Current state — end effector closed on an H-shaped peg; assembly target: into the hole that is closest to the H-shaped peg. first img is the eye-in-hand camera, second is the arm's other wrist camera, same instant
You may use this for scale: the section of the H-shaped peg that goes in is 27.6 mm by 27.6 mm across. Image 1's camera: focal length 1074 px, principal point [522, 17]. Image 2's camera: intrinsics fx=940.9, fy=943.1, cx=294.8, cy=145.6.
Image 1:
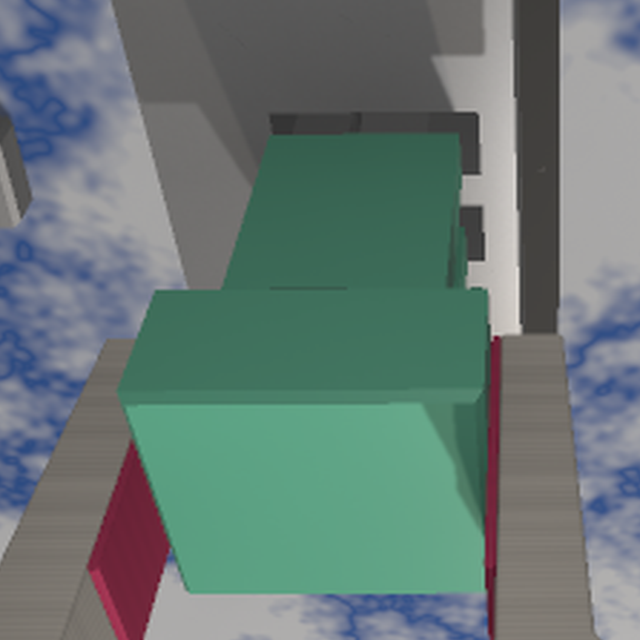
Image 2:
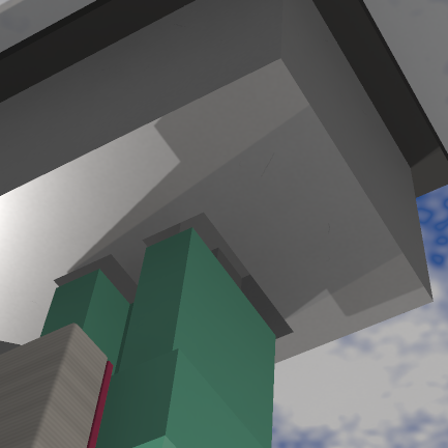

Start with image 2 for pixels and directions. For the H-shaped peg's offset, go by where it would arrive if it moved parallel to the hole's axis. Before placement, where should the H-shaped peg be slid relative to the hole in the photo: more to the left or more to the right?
It should be slid more to the right.
